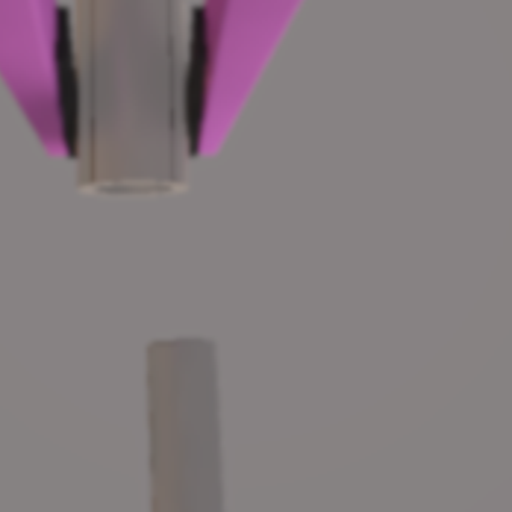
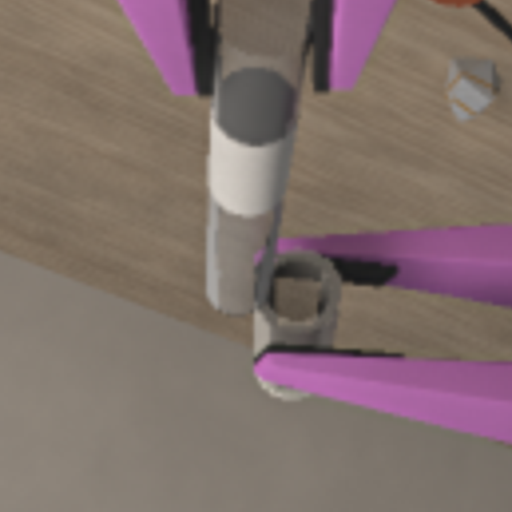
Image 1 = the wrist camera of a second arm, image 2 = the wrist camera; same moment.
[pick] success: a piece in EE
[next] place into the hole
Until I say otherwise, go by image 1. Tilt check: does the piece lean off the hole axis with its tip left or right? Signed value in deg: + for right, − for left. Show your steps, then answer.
Tip at (181, 341)
20 mm back along its center line: (187, 476)
If it were straight, that would be at (184, 476)
The difference has a component of 2.6 px right
At about 6.68 px/mm, that's 2.6 / 6.68 = 0.4 mm
Its rear end leans asin(0.4 / 20) = 1° that way, so its tip points left
So: -1
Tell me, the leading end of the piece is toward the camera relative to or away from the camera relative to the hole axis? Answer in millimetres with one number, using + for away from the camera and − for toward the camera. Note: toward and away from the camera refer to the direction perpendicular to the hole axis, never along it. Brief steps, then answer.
Image 1: tip at (181, 341), hole at (133, 189)
Image 2: tip at (237, 286), hole at (298, 290)
Let g be the gap along the axis, d the offset away from image 1's camera, and s the offset to the right in image 1
s ≈ 6.8 mm
In image 1 it looks 23.5 mm out along the axis: 0.99 g + 0.13 d = 23.5
In image 2 it looks -10.0 mm across the axis (right is positive): -0.99 d + 0.11 s = -10.0
Solving: g = 22.3 mm, d = 10.9 mm
So: 10.9
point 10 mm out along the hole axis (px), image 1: (134, 257)
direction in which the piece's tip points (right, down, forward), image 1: [-0.05, -0.98, 0.21]
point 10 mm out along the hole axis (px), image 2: (299, 271)
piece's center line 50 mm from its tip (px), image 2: (249, 165)
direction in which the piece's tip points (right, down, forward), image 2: [-0.14, 0.46, 0.88]
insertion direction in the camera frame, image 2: [-0.09, 0.47, 0.88]
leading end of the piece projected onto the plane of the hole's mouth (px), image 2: (239, 328)
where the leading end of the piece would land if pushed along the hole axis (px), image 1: (178, 197)
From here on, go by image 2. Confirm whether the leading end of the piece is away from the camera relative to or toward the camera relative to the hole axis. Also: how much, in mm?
toward, 7.4 mm
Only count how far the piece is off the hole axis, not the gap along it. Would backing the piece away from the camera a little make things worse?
No
